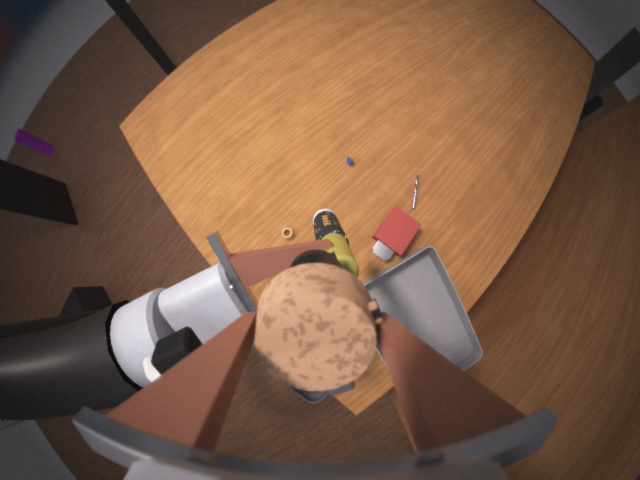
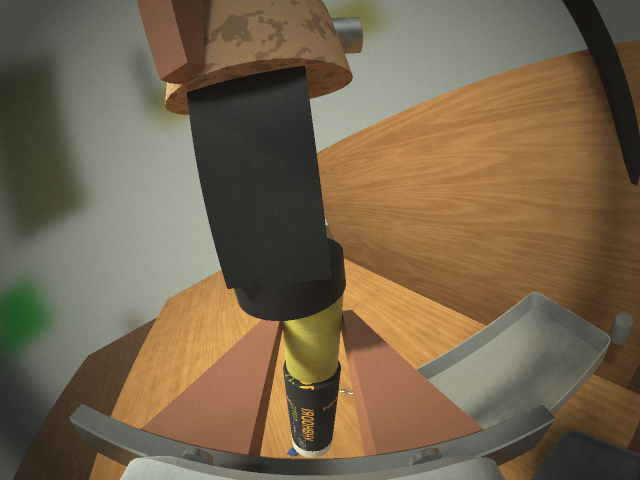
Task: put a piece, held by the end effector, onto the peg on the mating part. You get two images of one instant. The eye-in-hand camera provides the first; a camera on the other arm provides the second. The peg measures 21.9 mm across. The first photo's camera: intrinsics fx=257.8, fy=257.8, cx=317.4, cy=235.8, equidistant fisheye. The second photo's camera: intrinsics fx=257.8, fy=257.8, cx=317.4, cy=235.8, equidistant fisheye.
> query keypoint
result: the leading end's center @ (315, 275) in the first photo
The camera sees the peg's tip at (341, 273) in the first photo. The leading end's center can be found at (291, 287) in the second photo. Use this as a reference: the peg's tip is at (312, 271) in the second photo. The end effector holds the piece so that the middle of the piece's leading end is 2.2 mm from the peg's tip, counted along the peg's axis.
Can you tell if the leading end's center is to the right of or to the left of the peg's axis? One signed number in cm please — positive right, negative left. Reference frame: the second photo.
-0.64
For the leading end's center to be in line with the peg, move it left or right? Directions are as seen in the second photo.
right
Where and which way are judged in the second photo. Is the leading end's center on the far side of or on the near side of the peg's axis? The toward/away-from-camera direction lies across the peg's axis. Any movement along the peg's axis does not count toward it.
near side
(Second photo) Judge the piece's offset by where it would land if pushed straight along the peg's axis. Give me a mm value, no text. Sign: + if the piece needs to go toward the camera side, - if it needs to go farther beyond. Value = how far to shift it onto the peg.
-13.5
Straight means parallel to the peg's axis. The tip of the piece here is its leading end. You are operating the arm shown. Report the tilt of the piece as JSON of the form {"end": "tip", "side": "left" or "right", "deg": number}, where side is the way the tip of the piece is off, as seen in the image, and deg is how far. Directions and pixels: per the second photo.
{"end": "tip", "side": "right", "deg": 8}
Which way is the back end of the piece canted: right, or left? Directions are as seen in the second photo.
It's canted left.
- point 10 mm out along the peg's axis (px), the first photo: (343, 281)
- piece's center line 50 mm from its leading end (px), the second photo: (260, 101)
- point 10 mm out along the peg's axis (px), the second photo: (312, 244)
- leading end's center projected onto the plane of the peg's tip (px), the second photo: (291, 294)
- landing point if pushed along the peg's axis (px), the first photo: (315, 274)
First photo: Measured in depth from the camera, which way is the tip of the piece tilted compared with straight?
Away from the camera
